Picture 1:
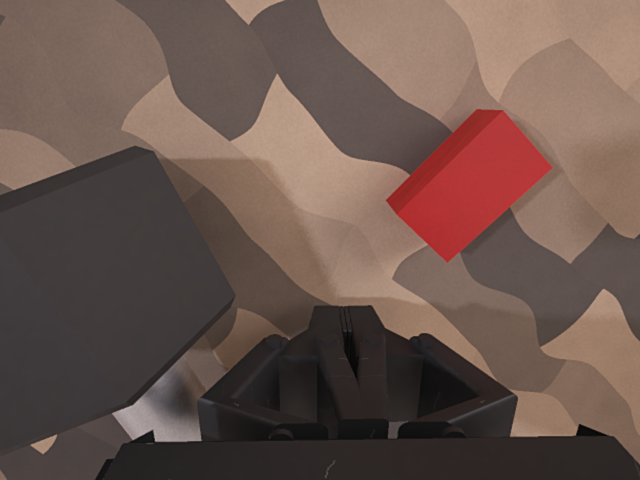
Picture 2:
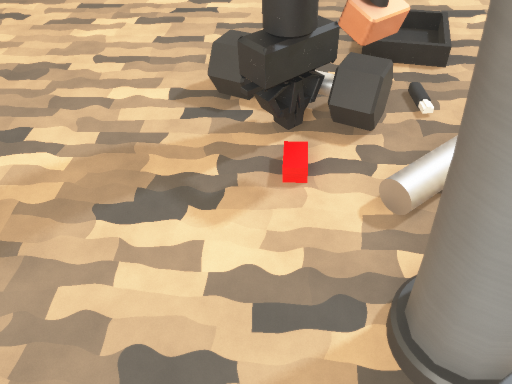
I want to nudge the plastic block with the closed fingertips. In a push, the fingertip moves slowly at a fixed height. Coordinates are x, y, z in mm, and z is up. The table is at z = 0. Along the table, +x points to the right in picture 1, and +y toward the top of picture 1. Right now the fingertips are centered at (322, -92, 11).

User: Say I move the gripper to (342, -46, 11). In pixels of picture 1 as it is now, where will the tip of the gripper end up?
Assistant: (407, 208)

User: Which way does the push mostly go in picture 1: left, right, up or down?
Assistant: up

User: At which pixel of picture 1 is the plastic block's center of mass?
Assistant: (462, 185)

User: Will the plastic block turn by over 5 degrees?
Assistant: Yes
